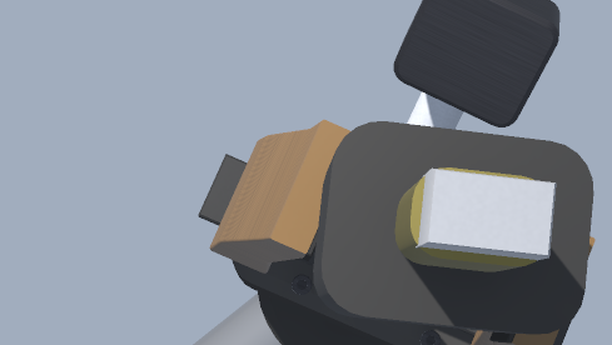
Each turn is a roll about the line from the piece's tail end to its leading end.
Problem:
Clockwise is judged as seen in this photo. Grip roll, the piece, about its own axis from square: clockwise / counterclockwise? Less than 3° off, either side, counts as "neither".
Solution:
Counterclockwise

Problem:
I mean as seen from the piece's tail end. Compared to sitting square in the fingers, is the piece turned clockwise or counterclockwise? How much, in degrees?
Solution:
17° clockwise

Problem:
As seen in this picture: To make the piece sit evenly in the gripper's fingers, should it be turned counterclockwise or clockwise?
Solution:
Clockwise

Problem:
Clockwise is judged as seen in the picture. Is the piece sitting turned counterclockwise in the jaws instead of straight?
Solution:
Yes
